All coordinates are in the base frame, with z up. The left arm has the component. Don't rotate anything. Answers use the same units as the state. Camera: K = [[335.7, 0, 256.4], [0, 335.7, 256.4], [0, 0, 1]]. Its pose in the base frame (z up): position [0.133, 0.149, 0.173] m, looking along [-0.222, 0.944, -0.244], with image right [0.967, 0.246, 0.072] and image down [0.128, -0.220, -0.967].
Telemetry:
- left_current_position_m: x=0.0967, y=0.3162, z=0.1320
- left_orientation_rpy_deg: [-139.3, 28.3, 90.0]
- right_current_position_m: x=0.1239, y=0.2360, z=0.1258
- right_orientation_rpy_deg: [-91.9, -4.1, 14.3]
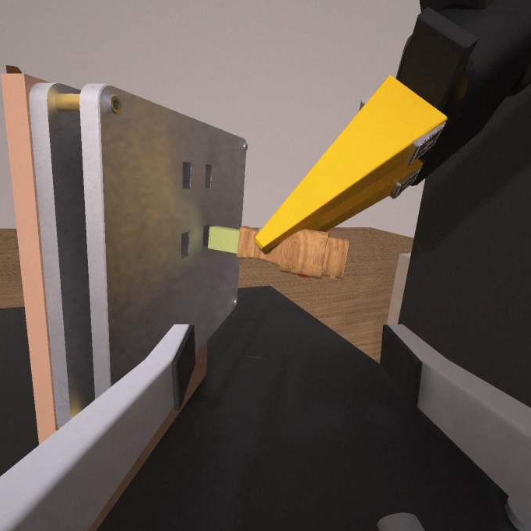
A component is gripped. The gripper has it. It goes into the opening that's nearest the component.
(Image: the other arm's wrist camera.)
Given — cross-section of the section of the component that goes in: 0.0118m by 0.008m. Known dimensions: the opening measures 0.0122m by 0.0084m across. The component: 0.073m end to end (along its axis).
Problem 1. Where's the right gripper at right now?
x=0.1239, y=0.2360, z=0.1258
